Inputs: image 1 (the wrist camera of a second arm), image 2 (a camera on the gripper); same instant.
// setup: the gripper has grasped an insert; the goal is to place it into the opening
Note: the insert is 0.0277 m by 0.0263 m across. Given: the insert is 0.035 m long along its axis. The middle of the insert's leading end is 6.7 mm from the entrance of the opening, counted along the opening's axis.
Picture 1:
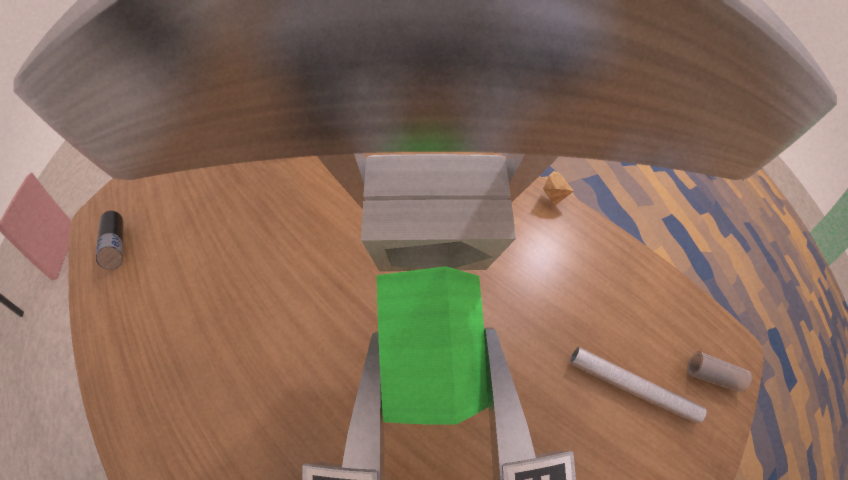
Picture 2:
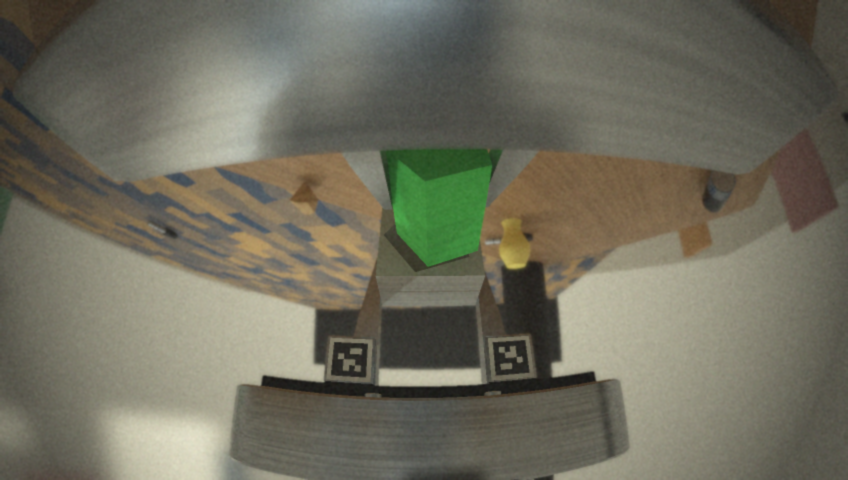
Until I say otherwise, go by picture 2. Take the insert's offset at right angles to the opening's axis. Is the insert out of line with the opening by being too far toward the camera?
Yes

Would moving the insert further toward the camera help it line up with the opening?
No

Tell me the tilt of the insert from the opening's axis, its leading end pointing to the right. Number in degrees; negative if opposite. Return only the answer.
2.4

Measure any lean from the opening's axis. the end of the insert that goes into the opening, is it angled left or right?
right
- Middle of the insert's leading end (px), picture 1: (425, 279)
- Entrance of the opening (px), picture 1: (435, 258)
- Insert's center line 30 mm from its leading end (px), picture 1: (432, 392)
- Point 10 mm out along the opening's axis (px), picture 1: (436, 293)
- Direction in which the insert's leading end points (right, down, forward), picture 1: [-0.06, -0.95, 0.32]
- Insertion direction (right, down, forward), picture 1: [-0.01, -0.95, 0.30]
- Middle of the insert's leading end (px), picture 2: (439, 231)
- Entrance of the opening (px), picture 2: (429, 234)
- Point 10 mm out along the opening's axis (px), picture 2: (430, 216)
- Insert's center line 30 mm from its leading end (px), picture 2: (440, 161)
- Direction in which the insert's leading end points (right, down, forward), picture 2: [0.04, 0.61, 0.79]
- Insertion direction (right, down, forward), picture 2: [0.00, 0.62, 0.79]
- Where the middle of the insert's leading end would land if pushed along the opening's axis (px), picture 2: (438, 243)
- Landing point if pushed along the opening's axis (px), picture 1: (424, 254)
